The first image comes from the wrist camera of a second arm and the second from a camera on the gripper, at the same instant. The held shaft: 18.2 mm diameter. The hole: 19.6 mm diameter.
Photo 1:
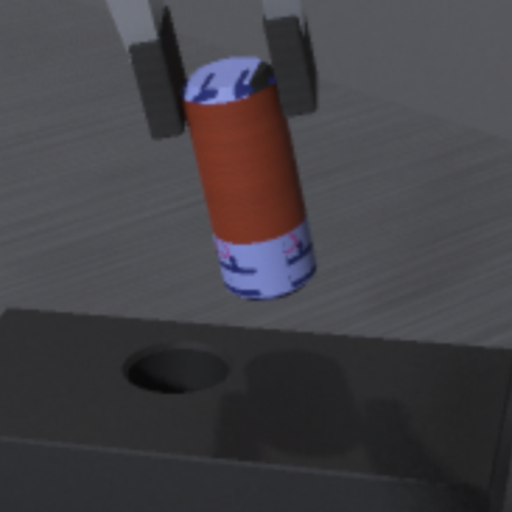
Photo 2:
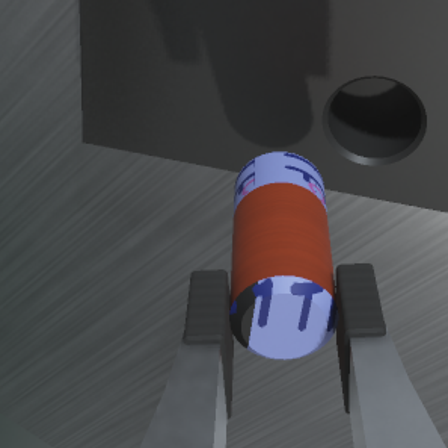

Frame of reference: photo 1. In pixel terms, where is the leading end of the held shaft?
(272, 282)
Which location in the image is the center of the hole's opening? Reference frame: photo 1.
(178, 366)
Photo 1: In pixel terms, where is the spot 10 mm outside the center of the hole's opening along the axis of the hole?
(175, 319)
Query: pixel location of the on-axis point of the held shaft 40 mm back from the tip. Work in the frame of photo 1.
(231, 91)
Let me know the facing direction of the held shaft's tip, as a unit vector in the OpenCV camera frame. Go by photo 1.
[0.21, 0.89, 0.41]
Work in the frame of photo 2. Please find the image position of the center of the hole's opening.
(374, 122)
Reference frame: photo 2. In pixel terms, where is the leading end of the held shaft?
(279, 186)
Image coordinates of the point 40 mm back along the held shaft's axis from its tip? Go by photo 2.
(283, 312)
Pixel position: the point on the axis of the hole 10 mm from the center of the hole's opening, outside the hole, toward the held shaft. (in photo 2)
(371, 149)
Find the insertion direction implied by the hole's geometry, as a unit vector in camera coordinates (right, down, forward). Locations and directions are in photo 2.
[0.15, -0.65, 0.74]
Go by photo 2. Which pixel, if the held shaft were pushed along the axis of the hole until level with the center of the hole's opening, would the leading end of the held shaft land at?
(288, 145)
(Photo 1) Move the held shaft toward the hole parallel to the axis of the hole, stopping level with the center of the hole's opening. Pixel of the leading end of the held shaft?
(274, 351)
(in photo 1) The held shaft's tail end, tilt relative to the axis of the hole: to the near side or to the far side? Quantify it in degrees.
Near side, 4 degrees
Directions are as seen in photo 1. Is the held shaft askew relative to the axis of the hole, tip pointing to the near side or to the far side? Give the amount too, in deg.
Far side, 4 degrees
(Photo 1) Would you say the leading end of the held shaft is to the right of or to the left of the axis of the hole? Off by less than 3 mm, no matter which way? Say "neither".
Right
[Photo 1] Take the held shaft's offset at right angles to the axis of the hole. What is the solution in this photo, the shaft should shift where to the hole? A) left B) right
A
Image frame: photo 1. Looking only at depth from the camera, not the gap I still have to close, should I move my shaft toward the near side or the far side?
Toward the near side.
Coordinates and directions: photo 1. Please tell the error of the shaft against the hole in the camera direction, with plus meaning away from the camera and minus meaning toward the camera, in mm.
+5.0 mm
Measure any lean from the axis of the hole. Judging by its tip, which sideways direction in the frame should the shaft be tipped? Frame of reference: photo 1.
Left
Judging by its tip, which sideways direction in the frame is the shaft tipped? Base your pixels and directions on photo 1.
Right
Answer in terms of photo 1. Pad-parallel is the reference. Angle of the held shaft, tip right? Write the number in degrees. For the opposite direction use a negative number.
0
